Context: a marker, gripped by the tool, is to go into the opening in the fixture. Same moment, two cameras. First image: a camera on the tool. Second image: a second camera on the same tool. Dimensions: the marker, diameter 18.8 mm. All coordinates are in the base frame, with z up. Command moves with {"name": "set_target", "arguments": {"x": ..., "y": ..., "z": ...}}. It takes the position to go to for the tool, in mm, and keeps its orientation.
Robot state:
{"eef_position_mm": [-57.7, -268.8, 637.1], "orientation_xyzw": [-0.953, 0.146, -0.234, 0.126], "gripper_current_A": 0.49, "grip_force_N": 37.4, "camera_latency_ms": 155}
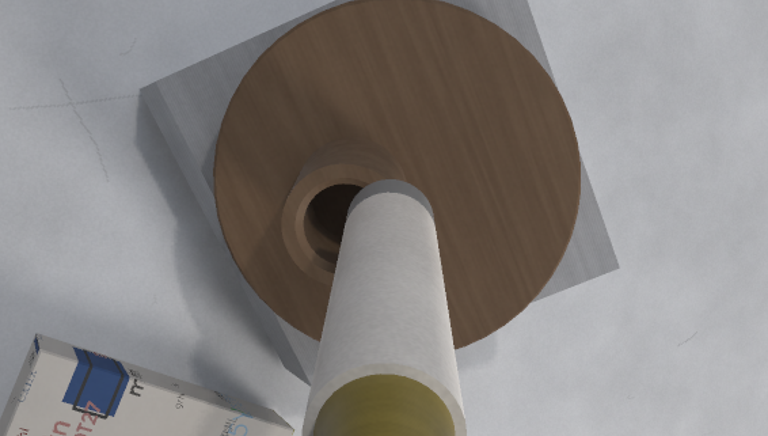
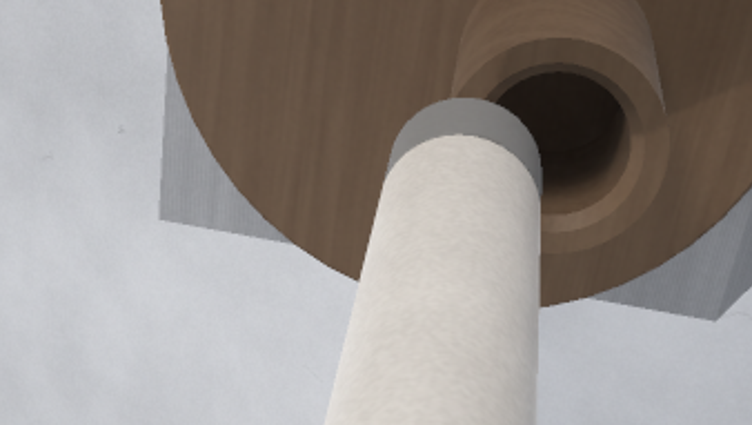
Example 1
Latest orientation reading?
[-0.953, 0.146, -0.234, 0.126]
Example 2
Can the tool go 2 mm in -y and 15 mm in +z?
{"name": "set_target", "arguments": {"x": -57.7, "y": -270.8, "z": 652.1}}
